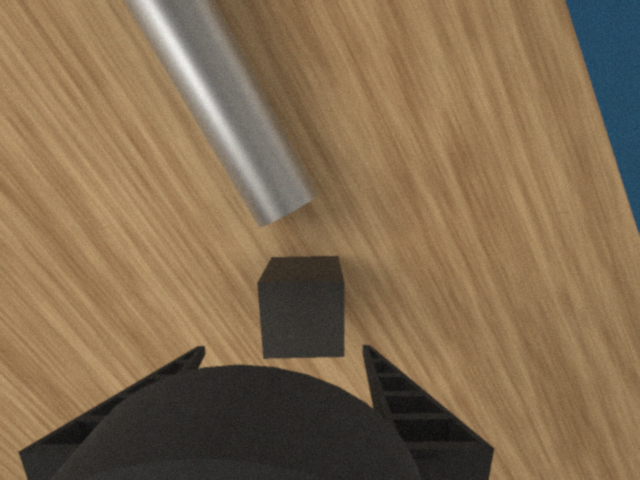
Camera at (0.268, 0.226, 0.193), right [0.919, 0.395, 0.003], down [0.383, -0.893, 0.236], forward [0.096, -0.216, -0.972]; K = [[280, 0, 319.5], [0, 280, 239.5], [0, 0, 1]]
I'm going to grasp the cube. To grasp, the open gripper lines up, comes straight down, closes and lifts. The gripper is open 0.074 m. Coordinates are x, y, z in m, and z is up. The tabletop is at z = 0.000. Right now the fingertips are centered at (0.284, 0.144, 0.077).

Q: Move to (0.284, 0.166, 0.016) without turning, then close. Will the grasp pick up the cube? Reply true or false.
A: true

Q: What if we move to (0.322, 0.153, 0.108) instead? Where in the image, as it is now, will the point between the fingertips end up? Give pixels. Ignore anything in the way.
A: (376, 415)

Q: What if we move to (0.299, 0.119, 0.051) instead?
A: (296, 365)
